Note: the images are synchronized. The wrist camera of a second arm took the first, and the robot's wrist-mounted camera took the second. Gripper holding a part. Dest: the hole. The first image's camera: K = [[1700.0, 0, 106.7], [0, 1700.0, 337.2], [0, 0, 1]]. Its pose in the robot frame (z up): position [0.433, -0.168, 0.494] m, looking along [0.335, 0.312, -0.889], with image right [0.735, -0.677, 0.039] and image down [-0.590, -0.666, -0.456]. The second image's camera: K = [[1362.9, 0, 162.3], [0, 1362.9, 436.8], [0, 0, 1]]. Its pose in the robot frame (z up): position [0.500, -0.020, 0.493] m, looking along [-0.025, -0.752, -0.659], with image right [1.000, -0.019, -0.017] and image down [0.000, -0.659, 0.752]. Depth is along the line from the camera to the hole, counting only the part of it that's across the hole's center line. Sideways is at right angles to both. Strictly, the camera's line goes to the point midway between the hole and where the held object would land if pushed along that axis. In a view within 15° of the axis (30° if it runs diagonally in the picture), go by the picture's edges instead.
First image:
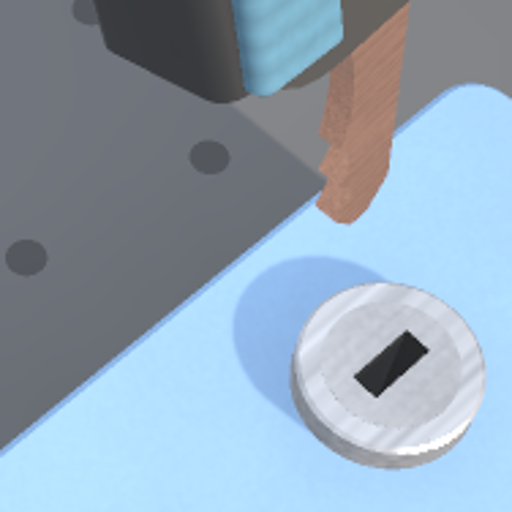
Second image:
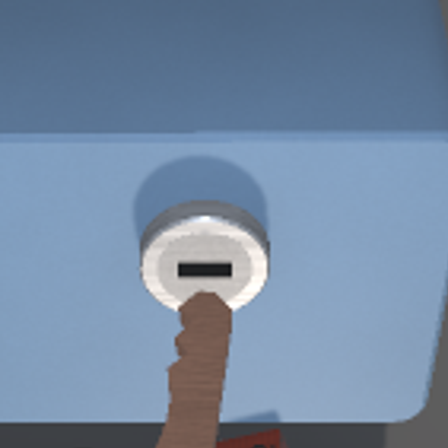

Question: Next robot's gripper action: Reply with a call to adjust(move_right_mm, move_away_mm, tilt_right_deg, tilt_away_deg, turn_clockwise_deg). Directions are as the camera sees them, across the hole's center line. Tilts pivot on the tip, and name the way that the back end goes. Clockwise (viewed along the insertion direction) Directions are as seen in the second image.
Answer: adjust(-0.3, 9.0, 6, 4, 1)
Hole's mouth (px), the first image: (391, 363)
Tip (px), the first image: (348, 208)
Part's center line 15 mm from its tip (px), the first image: (357, 109)
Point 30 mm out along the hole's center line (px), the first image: (467, 184)
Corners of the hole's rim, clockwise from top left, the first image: (352, 376), (406, 329), (430, 350), (375, 398)
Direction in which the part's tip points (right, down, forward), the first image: [0.08, 0.43, 0.90]
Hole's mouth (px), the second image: (204, 269)
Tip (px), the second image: (206, 299)
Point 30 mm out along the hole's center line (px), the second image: (205, 442)
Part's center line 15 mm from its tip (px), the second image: (192, 384)
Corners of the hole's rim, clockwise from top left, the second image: (177, 261), (232, 261), (231, 278), (177, 278)
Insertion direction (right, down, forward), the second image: [0.02, -0.75, 0.66]
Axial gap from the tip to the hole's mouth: 15.3 mm
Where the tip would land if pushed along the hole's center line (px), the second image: (206, 216)
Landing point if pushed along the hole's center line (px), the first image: (320, 296)

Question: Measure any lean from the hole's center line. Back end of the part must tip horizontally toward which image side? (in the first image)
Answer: Right

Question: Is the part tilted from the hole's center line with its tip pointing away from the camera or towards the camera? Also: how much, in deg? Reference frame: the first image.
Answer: 4.0 deg away

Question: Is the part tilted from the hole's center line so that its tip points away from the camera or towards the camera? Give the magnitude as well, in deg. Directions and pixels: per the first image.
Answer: 4.0 deg away
